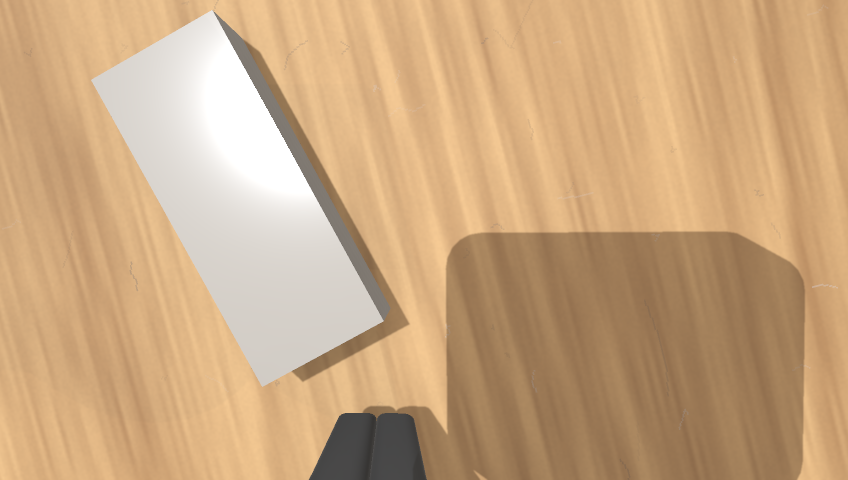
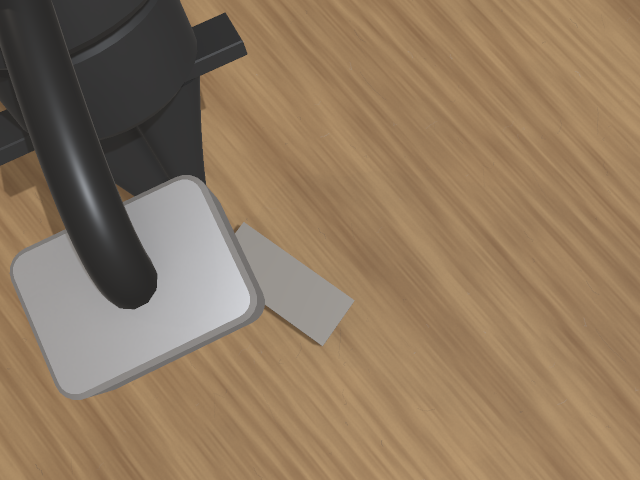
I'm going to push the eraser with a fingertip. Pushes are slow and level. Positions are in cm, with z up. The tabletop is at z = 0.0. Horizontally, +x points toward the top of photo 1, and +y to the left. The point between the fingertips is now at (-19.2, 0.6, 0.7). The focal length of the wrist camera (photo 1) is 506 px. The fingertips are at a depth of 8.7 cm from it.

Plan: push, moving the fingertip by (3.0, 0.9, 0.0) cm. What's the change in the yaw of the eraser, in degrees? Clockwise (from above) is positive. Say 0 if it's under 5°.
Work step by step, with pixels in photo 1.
The push goes from (378, 432) to (323, 259).
In photo 1, it goes mostly up.
The center of mass is at (251, 202).
The push's line passes right of the center of mass.
Pushing up, right of the center of mass, turns it counterclockwise.
Answer: -7
